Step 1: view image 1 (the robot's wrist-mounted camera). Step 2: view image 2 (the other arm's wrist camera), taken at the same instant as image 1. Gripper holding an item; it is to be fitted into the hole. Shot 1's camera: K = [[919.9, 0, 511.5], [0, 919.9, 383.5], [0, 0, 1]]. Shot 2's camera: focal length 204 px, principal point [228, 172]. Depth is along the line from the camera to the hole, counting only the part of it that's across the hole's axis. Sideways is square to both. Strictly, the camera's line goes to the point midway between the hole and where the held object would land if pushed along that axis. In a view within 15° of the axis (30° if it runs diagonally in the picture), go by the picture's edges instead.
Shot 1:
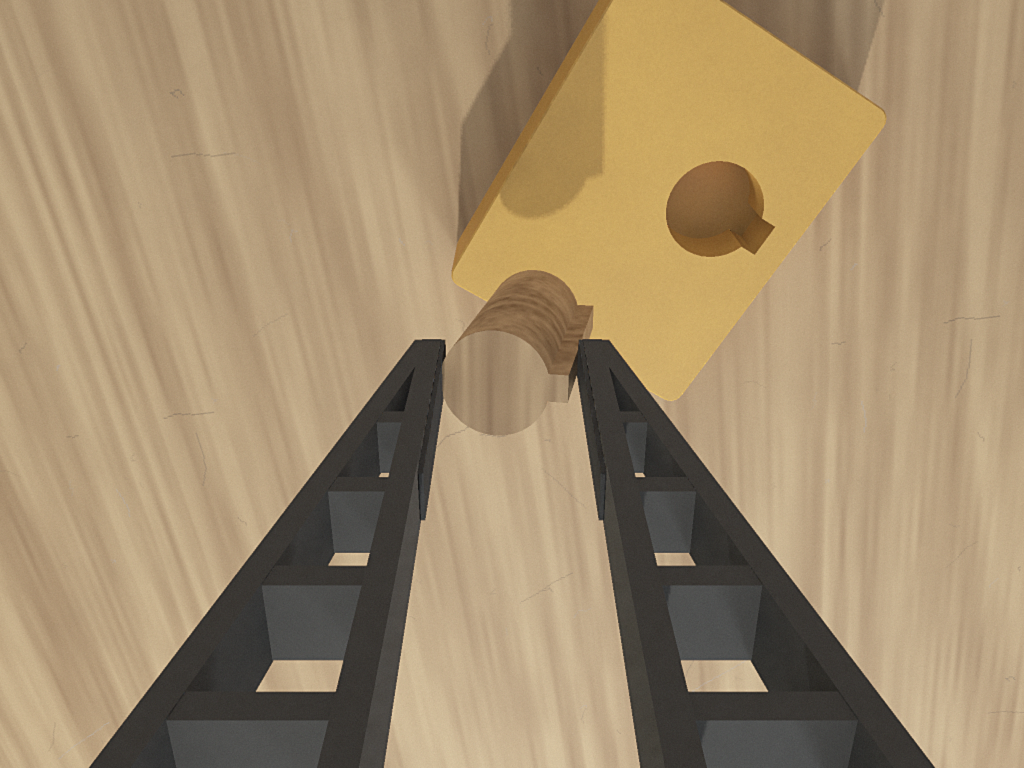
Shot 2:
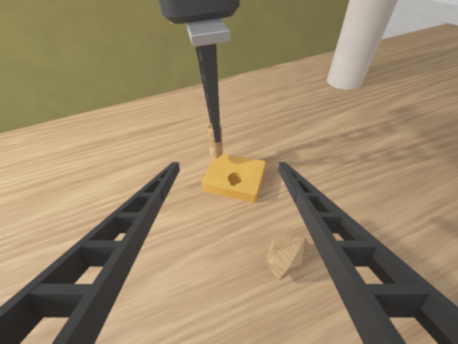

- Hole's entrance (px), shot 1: [714, 210]
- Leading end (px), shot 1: [534, 313]
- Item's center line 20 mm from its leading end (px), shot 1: [515, 347]
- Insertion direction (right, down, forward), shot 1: [0.01, -0.44, 0.90]
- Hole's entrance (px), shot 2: [235, 178]
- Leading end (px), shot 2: [216, 153]
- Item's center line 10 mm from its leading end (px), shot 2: [216, 146]
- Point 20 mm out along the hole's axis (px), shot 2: [234, 167]
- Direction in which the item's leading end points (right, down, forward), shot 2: [0.01, 0.78, 0.63]
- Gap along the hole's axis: 14.9 mm
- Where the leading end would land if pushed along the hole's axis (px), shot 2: [217, 161]
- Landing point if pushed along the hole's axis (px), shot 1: [533, 285]
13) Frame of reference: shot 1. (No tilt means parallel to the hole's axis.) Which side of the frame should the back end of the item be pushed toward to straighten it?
Right
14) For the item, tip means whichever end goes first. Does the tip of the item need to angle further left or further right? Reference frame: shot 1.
Further left
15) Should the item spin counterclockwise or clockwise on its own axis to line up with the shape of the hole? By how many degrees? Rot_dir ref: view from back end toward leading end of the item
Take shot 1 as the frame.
31° clockwise
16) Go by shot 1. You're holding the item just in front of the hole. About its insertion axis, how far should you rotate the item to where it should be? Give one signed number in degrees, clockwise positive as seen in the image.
+31°
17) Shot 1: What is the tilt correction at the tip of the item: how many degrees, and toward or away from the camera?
9° toward the camera
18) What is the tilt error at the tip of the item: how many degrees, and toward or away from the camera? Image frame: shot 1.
9° away from the camera
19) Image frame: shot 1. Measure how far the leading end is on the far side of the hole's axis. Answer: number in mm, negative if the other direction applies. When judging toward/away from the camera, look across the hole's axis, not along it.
2.3
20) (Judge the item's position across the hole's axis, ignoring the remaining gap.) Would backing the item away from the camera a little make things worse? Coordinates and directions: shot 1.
Yes
